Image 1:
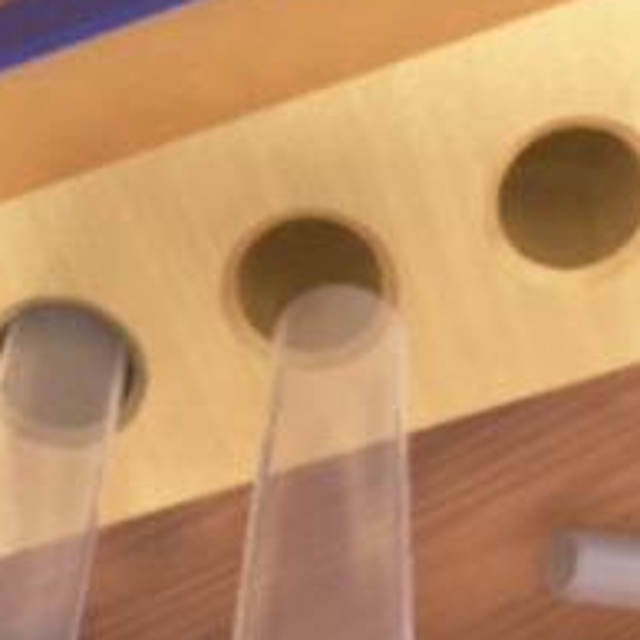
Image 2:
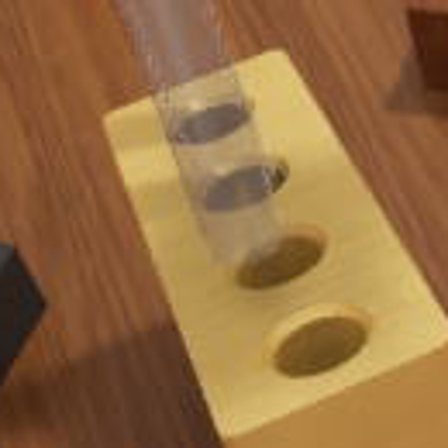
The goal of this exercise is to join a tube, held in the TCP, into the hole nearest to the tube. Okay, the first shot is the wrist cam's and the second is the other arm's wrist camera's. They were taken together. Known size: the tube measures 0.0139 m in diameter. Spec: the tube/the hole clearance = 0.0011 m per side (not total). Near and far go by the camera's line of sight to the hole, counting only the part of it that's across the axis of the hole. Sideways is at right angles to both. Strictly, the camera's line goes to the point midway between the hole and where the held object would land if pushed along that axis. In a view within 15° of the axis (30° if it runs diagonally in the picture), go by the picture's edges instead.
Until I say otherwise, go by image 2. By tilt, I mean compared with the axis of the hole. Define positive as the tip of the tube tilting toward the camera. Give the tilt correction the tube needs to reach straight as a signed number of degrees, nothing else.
-2
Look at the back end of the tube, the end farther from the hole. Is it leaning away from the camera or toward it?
Away
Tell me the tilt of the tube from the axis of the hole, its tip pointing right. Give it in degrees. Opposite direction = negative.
-3
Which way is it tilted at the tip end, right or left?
left
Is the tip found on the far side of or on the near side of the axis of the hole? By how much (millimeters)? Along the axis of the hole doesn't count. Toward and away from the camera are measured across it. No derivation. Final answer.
near side, 2.1 mm
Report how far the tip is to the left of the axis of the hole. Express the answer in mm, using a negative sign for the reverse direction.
+4.0
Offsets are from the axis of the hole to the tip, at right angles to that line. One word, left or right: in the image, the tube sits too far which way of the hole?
left
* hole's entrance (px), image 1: [309, 292]
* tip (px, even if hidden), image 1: [339, 341]
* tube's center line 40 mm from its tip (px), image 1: [328, 546]
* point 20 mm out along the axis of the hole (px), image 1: [311, 383]
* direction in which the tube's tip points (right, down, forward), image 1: [0.05, -0.54, 0.84]
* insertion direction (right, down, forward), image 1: [0.00, -0.57, 0.82]
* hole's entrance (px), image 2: [276, 255]
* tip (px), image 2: [248, 246]
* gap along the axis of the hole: 5.2 mm
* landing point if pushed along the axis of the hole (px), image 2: [257, 269]
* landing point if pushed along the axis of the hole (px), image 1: [338, 319]
